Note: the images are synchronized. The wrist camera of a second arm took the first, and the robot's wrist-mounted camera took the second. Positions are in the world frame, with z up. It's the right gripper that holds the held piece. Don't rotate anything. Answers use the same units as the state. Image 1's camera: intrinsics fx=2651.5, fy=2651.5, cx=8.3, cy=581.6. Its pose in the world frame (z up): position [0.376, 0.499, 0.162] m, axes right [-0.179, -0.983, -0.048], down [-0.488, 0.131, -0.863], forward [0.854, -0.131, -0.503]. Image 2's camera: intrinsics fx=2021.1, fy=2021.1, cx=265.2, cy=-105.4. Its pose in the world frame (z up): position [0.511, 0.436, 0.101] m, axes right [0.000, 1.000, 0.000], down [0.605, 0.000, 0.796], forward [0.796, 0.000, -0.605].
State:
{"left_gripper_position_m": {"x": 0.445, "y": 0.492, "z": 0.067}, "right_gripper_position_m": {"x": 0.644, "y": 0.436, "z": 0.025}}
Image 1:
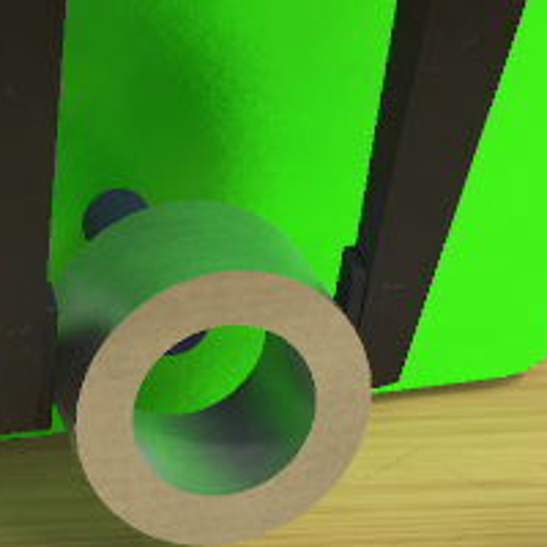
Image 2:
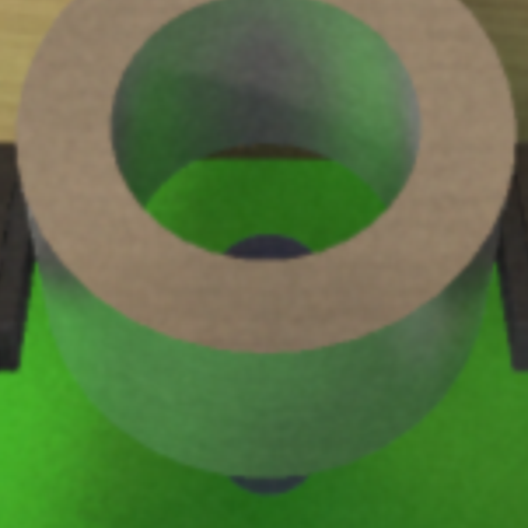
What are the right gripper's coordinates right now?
{"x": 0.644, "y": 0.436, "z": 0.025}
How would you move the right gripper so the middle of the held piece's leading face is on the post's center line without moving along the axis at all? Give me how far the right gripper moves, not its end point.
{"x": 0.000, "y": 0.000, "z": 0.001}
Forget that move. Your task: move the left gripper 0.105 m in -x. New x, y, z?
{"x": 0.340, "y": 0.492, "z": 0.067}
